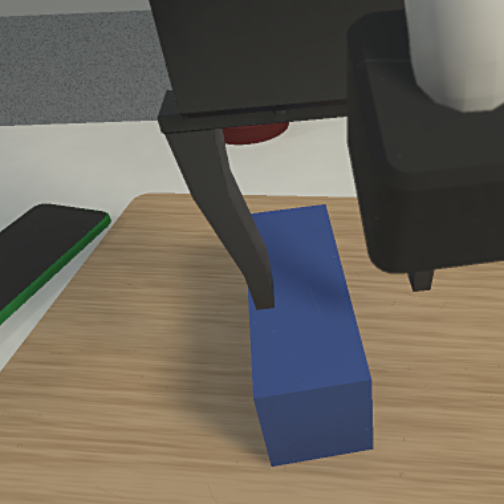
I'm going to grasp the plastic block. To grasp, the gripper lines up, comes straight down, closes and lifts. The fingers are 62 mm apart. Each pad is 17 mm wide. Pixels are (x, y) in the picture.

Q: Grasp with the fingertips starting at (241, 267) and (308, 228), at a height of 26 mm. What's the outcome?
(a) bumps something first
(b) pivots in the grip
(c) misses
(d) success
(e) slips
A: e
